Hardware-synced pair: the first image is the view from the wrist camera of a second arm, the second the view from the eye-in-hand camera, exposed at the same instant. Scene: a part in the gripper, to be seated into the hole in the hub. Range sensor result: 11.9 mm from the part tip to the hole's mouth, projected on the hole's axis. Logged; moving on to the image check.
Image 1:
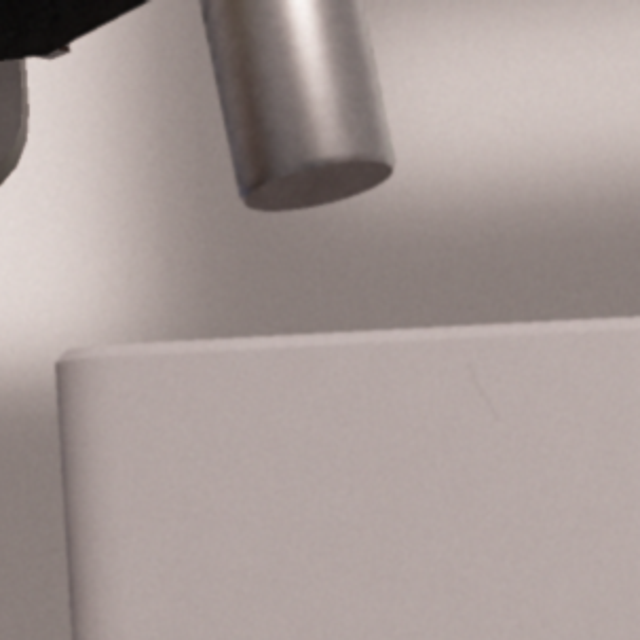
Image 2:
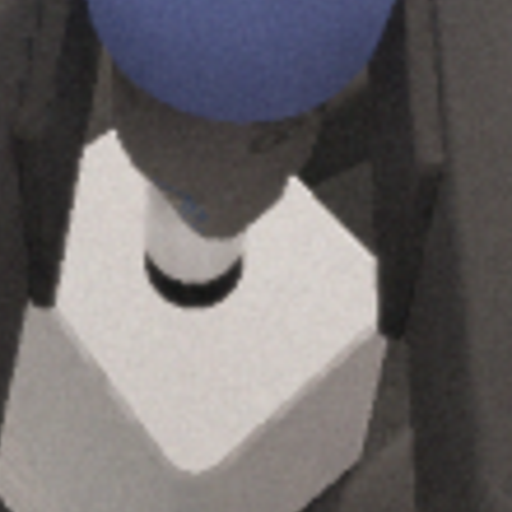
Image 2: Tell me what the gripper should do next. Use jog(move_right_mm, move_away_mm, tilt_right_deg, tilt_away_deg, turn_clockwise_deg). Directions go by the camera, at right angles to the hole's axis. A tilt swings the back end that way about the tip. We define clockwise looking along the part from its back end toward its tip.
jog(0.2, 3.4, -3, 10, 0)
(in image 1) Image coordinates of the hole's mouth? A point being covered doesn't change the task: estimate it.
(358, 351)
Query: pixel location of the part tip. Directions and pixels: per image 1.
(318, 187)
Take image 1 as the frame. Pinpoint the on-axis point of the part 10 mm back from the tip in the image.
(290, 49)
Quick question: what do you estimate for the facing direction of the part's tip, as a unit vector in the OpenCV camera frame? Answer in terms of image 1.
[0.20, 0.98, 0.02]
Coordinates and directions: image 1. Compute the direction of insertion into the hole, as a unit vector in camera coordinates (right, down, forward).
[0.05, 0.99, 0.11]
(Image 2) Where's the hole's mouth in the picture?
(194, 259)
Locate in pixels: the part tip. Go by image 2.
(193, 229)
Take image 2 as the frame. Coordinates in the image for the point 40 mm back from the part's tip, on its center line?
(225, 45)
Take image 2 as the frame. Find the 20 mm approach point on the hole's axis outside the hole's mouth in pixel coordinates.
(199, 157)
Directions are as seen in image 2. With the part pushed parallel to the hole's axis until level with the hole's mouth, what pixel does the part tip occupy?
(191, 287)
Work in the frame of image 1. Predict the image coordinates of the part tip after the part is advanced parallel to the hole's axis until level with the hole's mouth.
(326, 355)
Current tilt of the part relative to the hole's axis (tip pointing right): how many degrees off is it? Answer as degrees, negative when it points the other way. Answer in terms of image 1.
9
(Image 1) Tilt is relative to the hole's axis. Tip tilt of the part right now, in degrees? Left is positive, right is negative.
-9°
